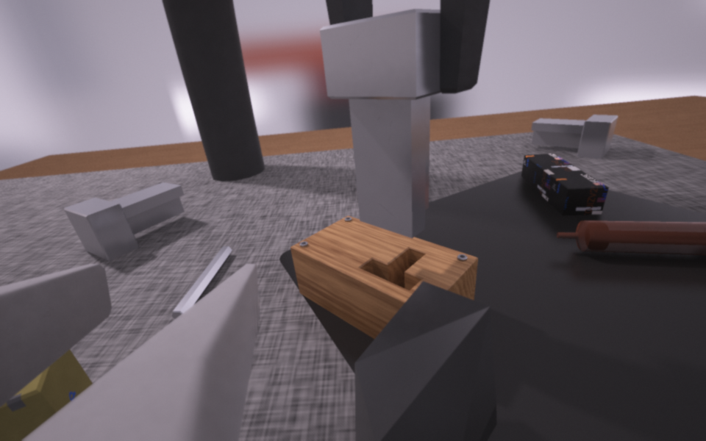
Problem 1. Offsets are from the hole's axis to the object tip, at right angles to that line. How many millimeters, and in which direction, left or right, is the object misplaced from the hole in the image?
1.6 mm, right
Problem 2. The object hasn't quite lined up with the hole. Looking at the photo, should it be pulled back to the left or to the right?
It should be pulled back to the left.
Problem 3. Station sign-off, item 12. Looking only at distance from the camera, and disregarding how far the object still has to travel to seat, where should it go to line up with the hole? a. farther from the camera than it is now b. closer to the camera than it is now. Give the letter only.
b
